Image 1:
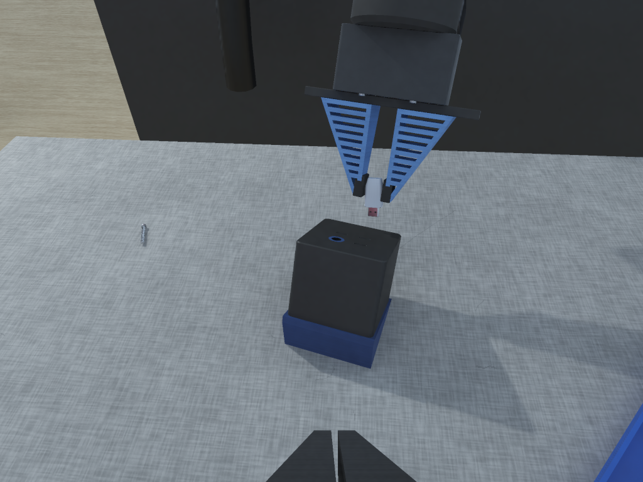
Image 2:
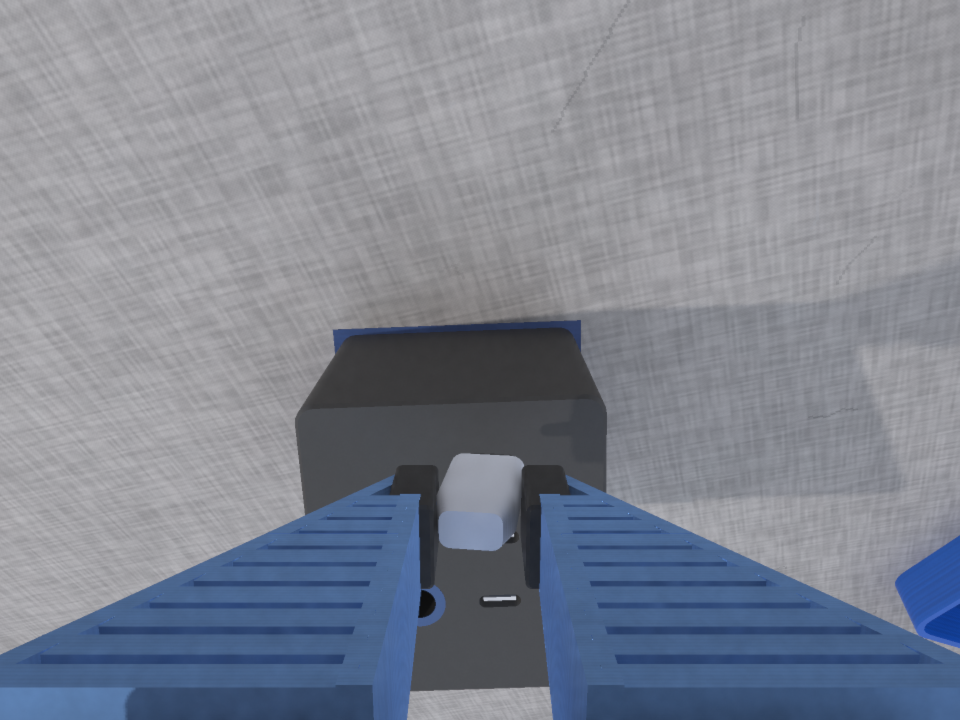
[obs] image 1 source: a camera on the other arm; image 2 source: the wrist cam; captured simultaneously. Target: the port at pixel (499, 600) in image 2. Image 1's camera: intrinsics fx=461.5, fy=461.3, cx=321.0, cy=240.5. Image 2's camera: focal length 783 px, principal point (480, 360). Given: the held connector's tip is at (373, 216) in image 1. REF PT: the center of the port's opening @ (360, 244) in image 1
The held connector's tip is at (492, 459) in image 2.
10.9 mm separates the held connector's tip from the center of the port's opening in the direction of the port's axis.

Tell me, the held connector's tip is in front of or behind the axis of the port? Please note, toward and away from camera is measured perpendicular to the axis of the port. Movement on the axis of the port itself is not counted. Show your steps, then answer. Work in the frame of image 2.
Image 2: tip at (492, 459), port at (499, 600)
Image 1: tip at (373, 216), port at (360, 244)
Let g be the gap along the axis, d the offset away from image 2's camera, and s the offset to the right in image 2
s ≈ -0.2 mm
In image 2 it looks -24.1 mm out along the axis: 0.55 g + 0.83 d = -24.1
In image 1 it looks 21.7 mm out along the axis: 0.95 g - 0.31 d - 0.05 s = 21.7
Solving: g = 11.0 mm, d = -36.3 mm
So: In front
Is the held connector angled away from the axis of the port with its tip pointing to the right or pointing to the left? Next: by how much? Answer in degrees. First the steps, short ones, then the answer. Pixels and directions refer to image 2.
Tip at (492, 459)
20 mm back along its center line: (477, 508)
If it were straight, that would be at (494, 512)
The difference has a component of 17.1 px to the left
At about 6.49 px/mm, that's 17.1 / 6.49 = 2.6 mm
Its back end leans asin(2.6 / 20) = 7° that way, so its tip points to the right
So: Right, 7°
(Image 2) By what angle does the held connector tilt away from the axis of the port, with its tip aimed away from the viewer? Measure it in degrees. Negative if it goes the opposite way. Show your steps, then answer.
Tip at (492, 459)
20 mm back along its center line: (477, 508)
If it were straight, that would be at (494, 512)
The difference has a component of 4.0 px toward the viewer
At about 5.88 px/mm, that's 4.0 / 5.88 = 0.7 mm
Its back end leans asin(0.7 / 20) = 2° that way, so its tip points away from the viewer
So: +2
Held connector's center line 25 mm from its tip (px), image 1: (374, 181)
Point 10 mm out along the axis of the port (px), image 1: (362, 230)
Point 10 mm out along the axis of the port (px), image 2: (501, 630)
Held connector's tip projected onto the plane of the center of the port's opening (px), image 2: (491, 436)
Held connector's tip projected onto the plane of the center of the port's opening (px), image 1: (370, 230)
